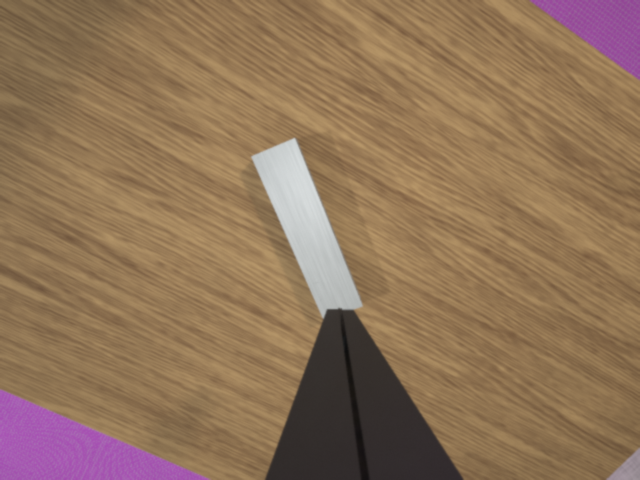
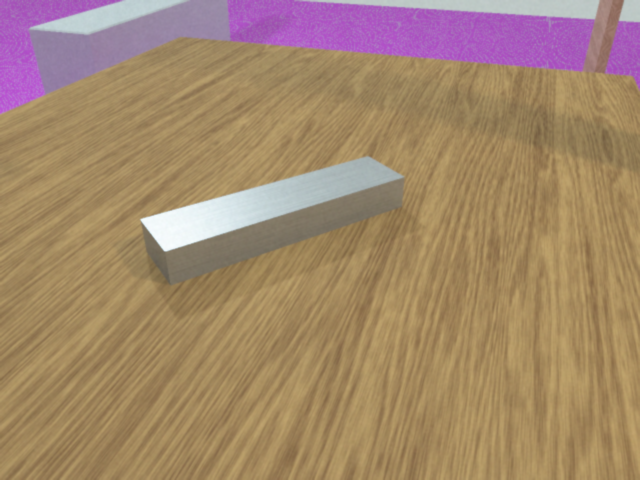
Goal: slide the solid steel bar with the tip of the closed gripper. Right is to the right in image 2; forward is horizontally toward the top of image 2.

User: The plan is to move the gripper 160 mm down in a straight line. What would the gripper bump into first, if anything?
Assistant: The solid steel bar
